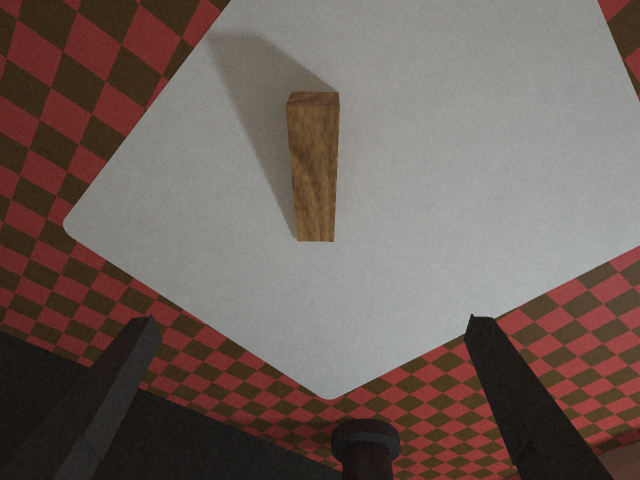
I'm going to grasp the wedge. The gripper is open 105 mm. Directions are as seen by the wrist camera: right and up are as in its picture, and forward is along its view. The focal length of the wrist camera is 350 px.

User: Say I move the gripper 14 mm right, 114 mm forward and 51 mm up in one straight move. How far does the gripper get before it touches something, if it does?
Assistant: All the way

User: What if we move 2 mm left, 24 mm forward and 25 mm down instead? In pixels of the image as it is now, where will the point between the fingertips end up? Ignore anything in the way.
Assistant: (306, 373)

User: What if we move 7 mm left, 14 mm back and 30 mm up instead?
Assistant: (285, 240)
